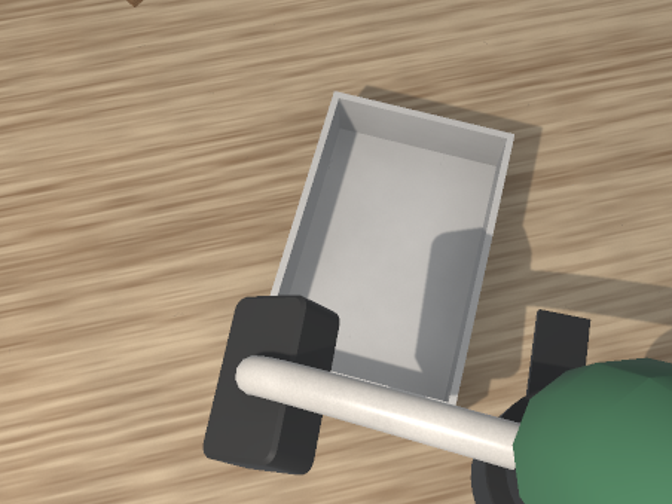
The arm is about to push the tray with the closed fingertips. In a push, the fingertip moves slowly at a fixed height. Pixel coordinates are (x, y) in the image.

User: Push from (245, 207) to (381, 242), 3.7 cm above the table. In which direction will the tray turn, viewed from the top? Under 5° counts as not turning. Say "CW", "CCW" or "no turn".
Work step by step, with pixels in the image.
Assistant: In the image, it goes mostly right.
The center of mass is at (388, 255). Projected to the push's height, it's at (389, 244).
The push's line passes through the center of mass.
Pushing right, through the center of mass, slides it with almost no turn.
Answer: no turn
